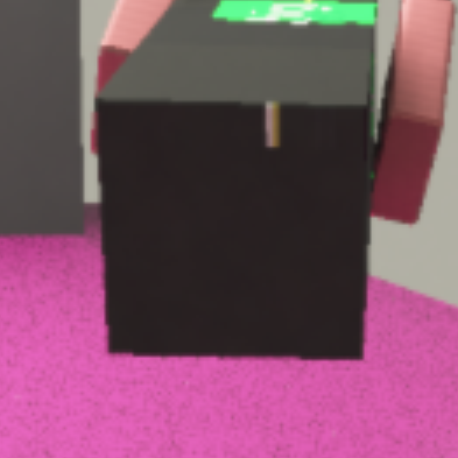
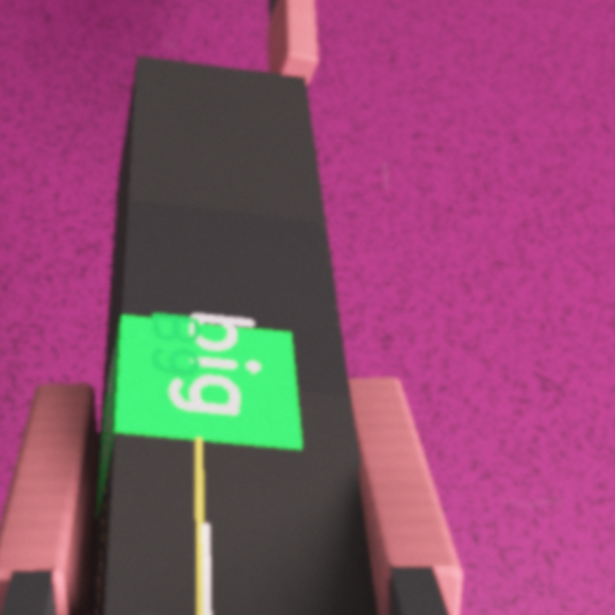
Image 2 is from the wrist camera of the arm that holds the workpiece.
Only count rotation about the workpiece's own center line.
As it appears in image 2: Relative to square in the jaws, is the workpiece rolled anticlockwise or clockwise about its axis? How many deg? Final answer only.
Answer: clockwise, 11°

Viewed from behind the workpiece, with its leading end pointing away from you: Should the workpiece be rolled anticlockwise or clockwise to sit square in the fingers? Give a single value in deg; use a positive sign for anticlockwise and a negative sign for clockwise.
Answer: 11
